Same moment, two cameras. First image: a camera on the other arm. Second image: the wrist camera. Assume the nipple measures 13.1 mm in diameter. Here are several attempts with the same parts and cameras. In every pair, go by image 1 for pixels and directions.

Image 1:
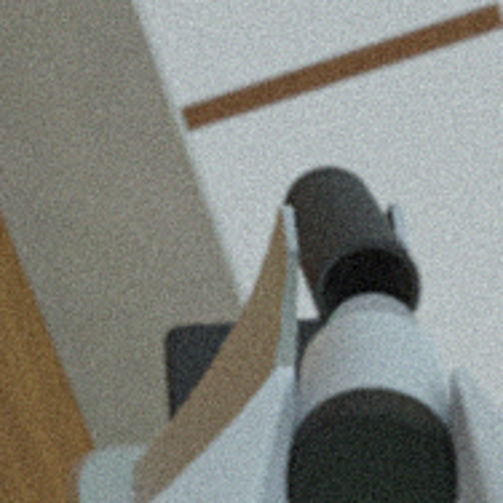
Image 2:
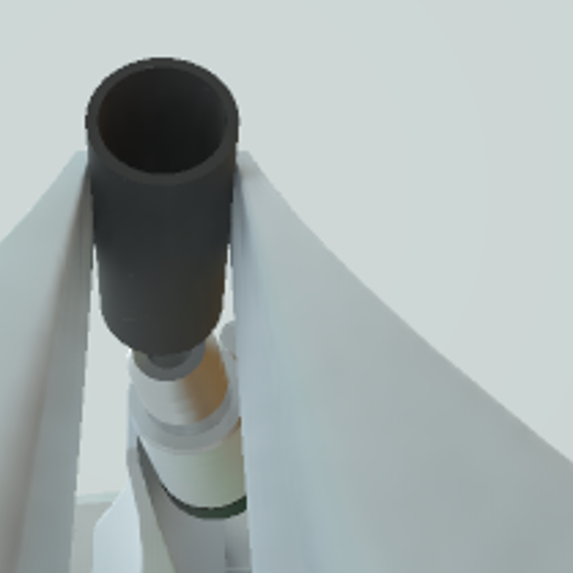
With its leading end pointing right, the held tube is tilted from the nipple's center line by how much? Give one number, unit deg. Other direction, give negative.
10
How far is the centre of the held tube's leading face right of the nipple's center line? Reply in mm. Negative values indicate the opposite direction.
-1

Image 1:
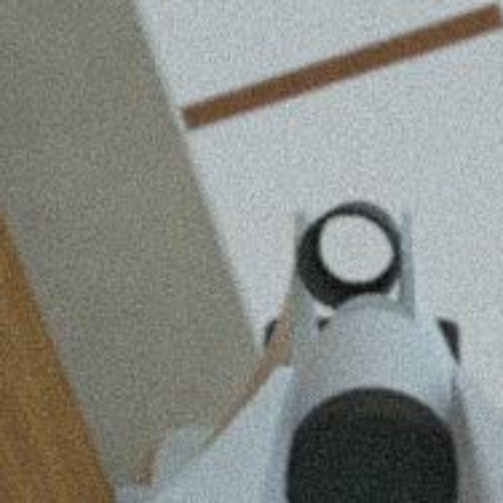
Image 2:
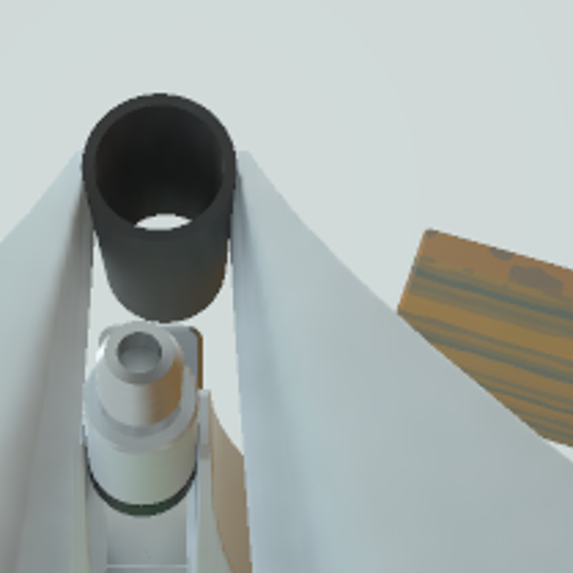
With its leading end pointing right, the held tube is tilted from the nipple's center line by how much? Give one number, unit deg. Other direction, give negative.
-2
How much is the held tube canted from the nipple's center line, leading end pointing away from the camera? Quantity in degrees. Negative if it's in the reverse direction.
-14
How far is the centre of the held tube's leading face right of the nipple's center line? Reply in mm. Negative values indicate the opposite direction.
-4

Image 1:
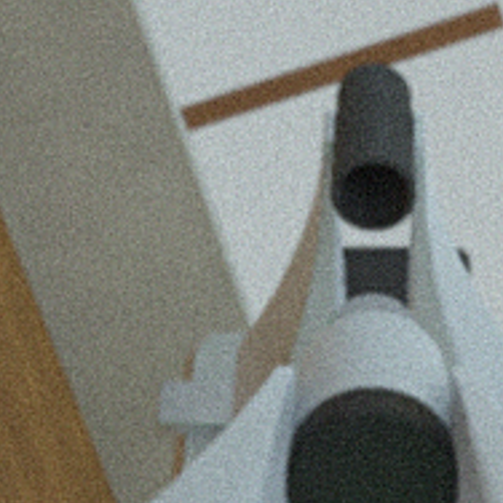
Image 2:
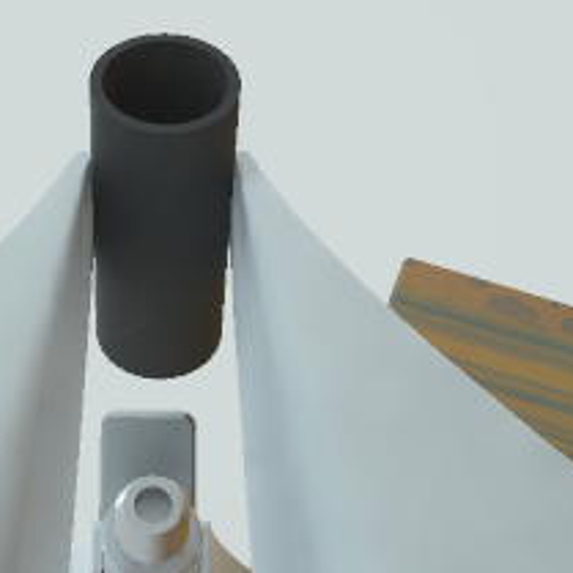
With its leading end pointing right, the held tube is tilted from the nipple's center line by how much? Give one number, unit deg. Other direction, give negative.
0
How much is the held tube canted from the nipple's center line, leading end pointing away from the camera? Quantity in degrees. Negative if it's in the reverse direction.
13
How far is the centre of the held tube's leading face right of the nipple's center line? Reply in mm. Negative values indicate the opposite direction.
0

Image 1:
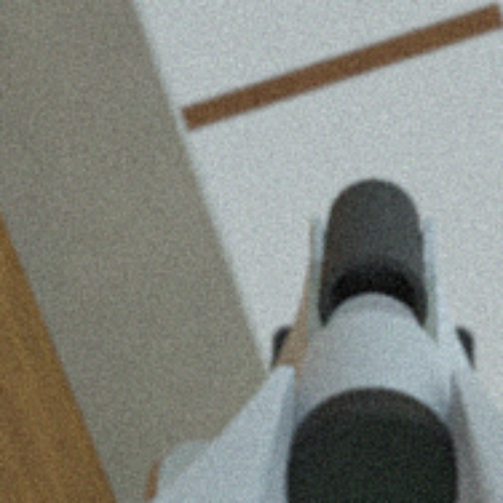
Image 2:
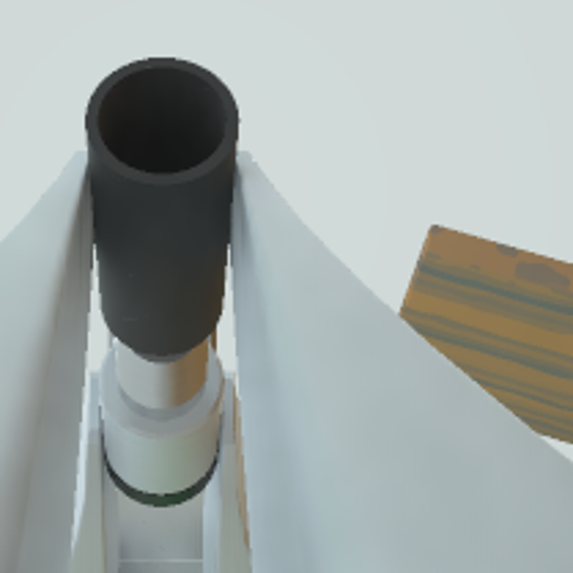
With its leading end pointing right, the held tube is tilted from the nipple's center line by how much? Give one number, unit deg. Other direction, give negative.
0
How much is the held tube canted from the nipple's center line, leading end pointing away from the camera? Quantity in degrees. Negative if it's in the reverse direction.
0
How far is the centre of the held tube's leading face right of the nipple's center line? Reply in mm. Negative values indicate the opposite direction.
0

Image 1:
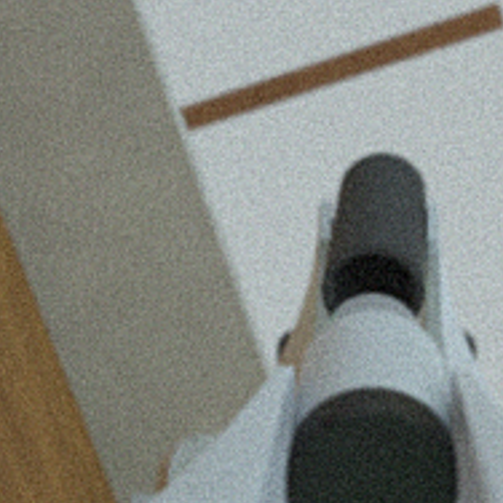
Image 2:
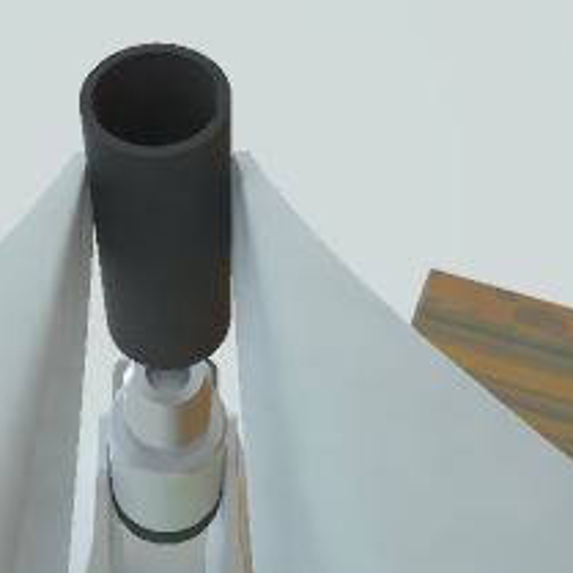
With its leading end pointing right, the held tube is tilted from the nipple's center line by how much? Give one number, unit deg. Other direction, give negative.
-2
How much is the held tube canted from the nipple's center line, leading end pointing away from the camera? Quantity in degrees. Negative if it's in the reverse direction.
5
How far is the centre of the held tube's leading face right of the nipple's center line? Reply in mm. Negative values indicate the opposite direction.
0

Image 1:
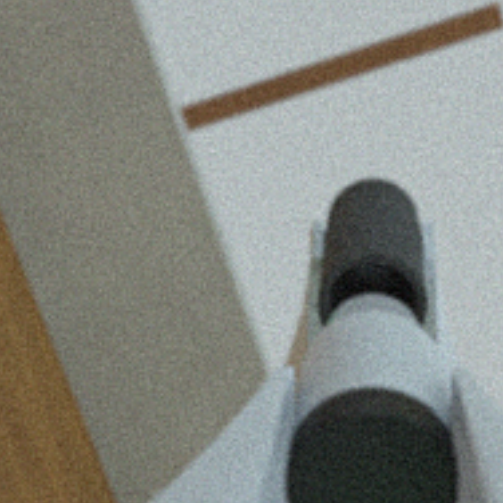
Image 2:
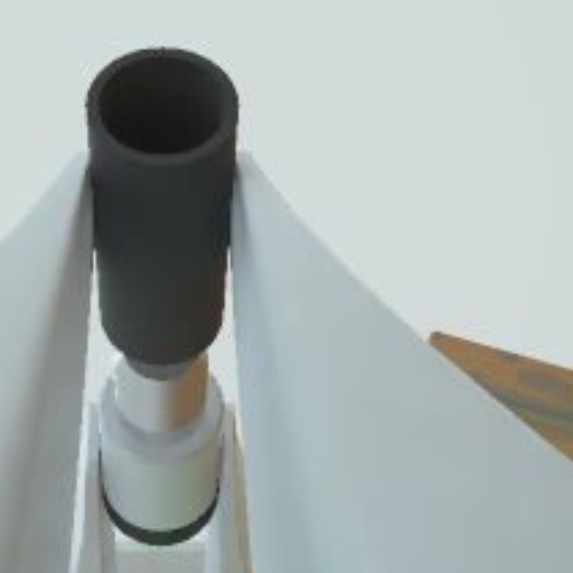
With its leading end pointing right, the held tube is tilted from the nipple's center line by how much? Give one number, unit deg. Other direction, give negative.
0
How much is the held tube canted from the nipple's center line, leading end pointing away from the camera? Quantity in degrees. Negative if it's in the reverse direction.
0
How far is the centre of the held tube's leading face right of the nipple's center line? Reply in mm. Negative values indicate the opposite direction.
0
